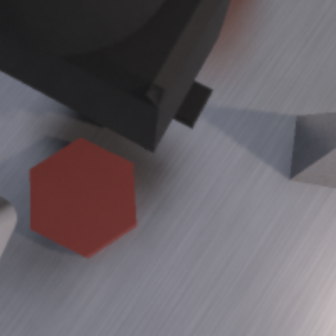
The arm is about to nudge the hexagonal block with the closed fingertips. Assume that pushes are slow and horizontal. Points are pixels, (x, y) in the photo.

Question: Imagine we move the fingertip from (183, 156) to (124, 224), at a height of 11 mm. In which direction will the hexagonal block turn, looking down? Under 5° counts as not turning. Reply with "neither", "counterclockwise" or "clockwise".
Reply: clockwise
